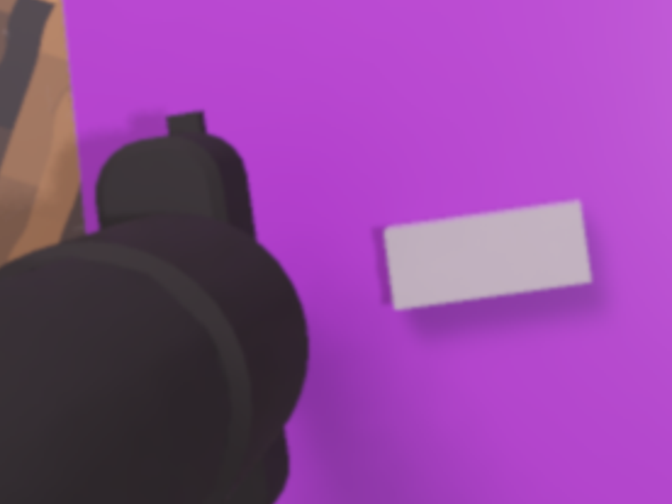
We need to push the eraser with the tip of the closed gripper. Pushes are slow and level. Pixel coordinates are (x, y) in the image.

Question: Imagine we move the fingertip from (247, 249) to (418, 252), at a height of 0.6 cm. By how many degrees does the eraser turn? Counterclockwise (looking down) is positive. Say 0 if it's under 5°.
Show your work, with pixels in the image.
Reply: In the image, it goes mostly right.
The center of mass is at (488, 253).
The push's line passes through the center of mass.
Pushing right, through the center of mass, slides it with almost no turn.
Answer: 0
